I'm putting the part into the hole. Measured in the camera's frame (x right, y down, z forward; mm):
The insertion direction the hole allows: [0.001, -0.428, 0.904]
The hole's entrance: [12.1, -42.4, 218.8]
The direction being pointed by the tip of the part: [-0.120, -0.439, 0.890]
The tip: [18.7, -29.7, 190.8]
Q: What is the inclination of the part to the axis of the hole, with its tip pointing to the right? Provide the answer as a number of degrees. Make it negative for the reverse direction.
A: -7
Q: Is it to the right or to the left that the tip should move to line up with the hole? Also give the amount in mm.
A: left, 6.7 mm
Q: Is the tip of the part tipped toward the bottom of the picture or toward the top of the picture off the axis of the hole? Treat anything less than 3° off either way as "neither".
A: neither
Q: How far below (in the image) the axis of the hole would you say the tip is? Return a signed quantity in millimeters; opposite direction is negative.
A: -0.5
